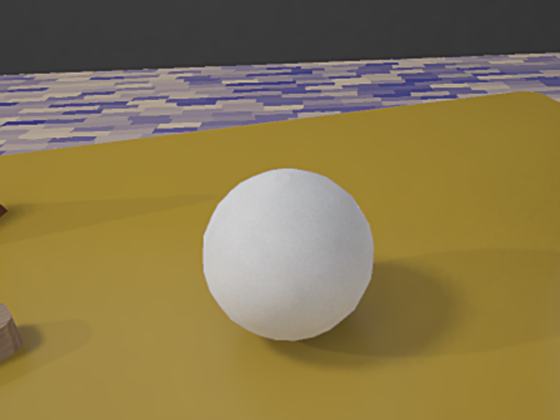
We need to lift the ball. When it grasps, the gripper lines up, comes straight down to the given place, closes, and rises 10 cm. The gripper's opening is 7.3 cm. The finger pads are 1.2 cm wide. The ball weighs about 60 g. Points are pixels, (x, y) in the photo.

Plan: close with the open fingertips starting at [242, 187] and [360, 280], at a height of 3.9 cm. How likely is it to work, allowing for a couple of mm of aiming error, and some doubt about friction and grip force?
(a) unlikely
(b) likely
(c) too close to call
c
